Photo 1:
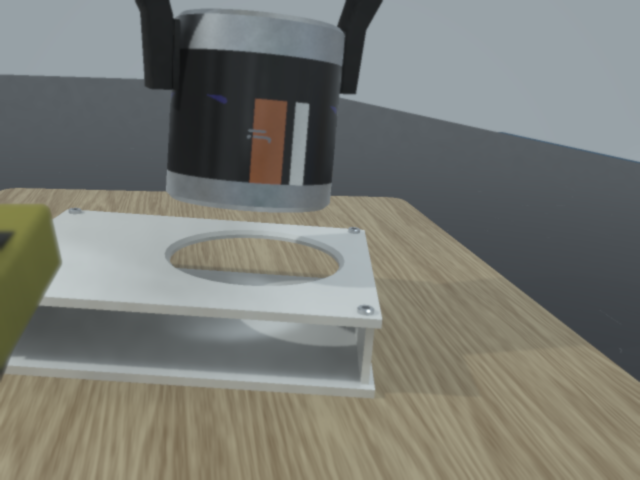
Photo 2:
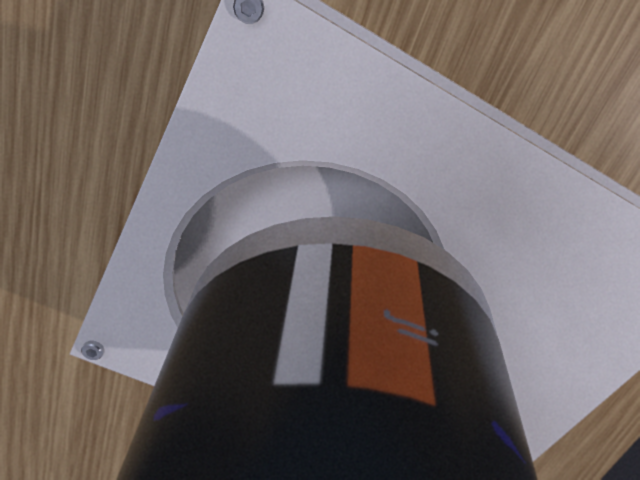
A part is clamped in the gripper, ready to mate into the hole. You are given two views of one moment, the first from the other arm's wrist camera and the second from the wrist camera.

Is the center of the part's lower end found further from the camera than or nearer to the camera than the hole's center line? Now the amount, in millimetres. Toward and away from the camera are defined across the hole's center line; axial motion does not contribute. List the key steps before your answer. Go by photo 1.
Photo 1: leading end at [248, 200], hole at [255, 254]
Photo 2: leading end at [337, 336], hole at [306, 293]
Let g be the gap along the axis, d the offset away from photo 1's camera, and s the offset to the right in photo 1
s ≈ -4.0 mm
In photo 1 it looks 21.8 mm out along the axis: 0.95 g + 0.31 d = 21.8
In photo 2 it looks 9.2 mm out along the axis: 0.59 g + 0.75 d - 0.3 s = 9.2
Solving: g = 26.2 mm, d = -9.9 mm
=> nearer, 9.9 mm
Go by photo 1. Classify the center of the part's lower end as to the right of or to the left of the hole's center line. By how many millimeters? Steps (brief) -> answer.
Leading end at [248, 200], hole at [255, 254]
Gap along the axis ≈ 26.0 mm
Pushed straight in, it lands at [246, 261]
Its miss has a component of 9.4 px to the left
Scale that way ≈ 2.37 px/mm
Offset = 9.4 / 2.37 = 4.0 mm
=> left, 4.0 mm
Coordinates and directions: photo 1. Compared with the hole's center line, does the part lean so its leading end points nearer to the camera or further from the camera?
nearer
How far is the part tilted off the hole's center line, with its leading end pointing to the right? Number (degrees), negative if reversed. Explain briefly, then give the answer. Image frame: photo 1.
Leading end at [248, 200]
50 mm back along its center line: [257, 74]
If it were straight, that would be at [254, 74]
The difference has a component of 3.4 px to the right
At about 2.58 px/mm, that's 3.4 / 2.58 = 1.3 mm
Its rear end leans asin(1.3 / 50) = 1° that way, so its leading end points to the left
=> -1
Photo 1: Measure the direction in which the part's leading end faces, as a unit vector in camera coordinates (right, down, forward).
[-0.09, 0.98, 0.17]
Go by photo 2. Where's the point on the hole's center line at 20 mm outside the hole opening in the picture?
[304, 343]
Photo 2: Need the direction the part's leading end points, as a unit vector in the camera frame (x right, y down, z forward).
[0.07, -0.58, 0.81]
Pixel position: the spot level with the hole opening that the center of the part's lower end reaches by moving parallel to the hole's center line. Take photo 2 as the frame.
[334, 271]
